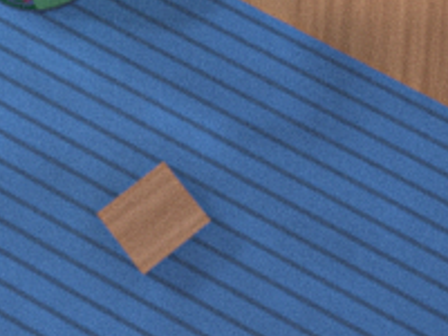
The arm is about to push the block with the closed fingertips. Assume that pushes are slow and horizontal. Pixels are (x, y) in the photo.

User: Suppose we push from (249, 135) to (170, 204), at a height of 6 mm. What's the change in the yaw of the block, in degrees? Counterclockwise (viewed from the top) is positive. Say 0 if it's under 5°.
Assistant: 0
